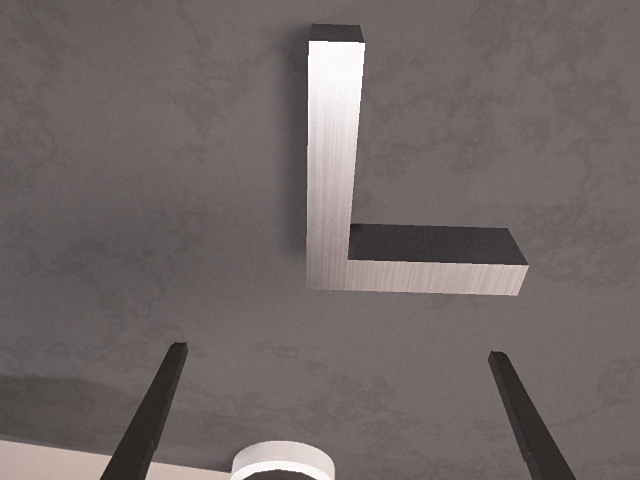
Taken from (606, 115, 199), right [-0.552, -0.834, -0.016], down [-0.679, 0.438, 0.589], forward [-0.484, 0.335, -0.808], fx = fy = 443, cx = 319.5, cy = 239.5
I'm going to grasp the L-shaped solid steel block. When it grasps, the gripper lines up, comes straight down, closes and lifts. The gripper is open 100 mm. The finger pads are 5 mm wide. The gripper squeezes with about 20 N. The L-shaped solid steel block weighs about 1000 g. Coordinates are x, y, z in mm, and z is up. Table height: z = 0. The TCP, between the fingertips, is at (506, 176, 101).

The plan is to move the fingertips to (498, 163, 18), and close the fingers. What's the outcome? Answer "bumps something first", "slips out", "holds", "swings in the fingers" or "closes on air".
holds

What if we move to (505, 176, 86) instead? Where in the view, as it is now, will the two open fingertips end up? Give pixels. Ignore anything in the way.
(201, 315) and (478, 323)

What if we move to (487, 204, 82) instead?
(182, 361) and (426, 368)

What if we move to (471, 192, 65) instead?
(236, 340) and (458, 347)
